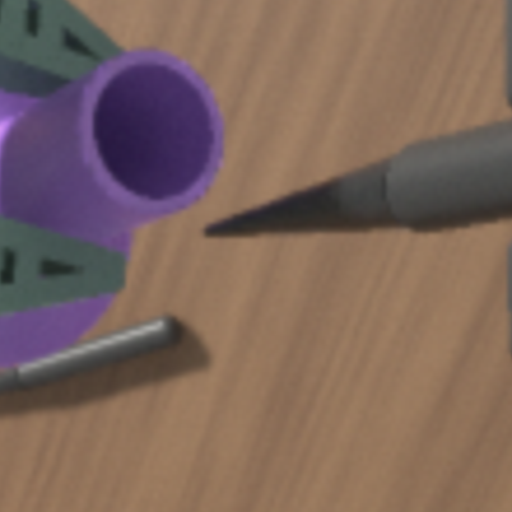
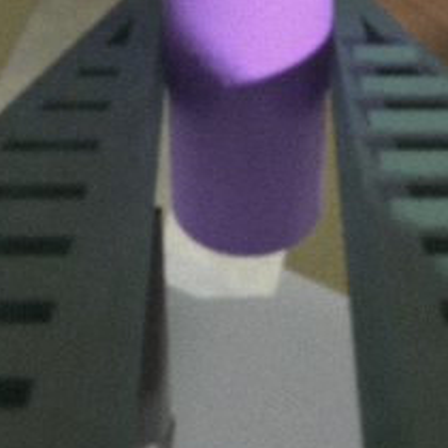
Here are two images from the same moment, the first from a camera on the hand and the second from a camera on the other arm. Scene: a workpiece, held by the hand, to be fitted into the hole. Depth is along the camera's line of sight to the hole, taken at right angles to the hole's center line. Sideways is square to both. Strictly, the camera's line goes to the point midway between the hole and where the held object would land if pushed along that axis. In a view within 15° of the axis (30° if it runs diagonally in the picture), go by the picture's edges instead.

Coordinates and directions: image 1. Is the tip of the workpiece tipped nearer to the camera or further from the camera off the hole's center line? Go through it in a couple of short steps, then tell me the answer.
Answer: Tip at x=207, y=231
30 mm back along its center line: x=369, y=198
If it were straight, that would be at x=371, y=173
The difference has a component of 10.4 px nearer to the camera
At about 9.46 px/mm, that's 10.4 / 9.46 = 1.1 mm
Its back end leans asin(1.1 / 30) = 2° that way, so its tip points further from the camera
=> further

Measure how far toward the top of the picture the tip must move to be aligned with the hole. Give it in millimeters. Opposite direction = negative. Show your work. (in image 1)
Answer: Tip at x=207, y=231, hole at x=153, y=131
Gap along the axis ≈ 6.0 mm
Pushed straight in, it lands at x=180, y=241
Its miss has a component of 111.8 px toward the bottom of the picture
Scale that way ≈ 9.48 px/mm
Offset = 111.8 / 9.48 = 11.8 mm
=> 11.8

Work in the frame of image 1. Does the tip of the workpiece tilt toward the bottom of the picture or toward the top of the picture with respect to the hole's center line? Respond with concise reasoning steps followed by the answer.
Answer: Tip at x=207, y=231
30 mm back along its center line: x=369, y=198
If it were straight, that would be at x=371, y=173
The difference has a component of 22.4 px toward the bottom of the picture
At about 11.28 px/mm, that's 22.4 / 11.28 = 2.0 mm
Its back end leans asin(2.0 / 30) = 4° that way, so its tip points toward the top of the picture
=> up
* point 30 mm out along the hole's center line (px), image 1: x=304, y=57
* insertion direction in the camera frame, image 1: [-0.37, -0.03, 0.93]
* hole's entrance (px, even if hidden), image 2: x=247, y=198
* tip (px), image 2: x=157, y=210
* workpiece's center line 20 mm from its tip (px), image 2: x=151, y=328
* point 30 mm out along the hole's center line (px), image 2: x=246, y=383
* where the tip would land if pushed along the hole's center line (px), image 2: x=155, y=171
